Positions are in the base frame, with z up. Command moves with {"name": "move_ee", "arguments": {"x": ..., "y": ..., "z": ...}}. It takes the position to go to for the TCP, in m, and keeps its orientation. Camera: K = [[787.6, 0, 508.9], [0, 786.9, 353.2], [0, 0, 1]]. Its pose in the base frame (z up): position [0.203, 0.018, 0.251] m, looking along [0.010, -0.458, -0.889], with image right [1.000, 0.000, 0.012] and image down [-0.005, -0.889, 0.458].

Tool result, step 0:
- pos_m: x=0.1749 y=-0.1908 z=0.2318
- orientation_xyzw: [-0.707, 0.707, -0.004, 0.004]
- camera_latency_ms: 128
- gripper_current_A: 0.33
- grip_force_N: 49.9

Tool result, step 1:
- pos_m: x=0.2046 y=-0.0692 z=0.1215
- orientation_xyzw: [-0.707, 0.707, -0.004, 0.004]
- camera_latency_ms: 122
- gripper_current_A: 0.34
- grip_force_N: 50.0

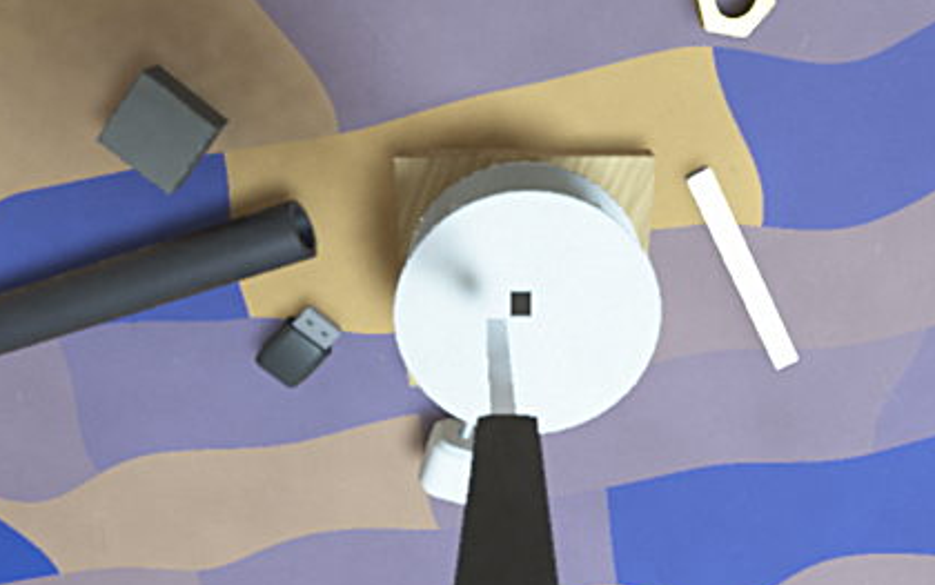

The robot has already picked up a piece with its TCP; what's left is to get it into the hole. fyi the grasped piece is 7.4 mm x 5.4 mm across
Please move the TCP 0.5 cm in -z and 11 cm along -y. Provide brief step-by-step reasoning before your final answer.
Now at x=0.2046 y=-0.0692 z=0.1215
Move by x=0.0000 y=-0.1100 z=-0.0050
x: 0.2046 + 0.0000 = 0.2046
y: -0.0692 - 0.1100 = -0.1792
z: 0.1215 - 0.0050 = 0.1165
=> {"name": "move_ee", "arguments": {"x": 0.2046, "y": -0.1792, "z": 0.1165}}
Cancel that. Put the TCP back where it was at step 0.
{"name": "move_ee", "arguments": {"x": 0.1749, "y": -0.1908, "z": 0.2318}}
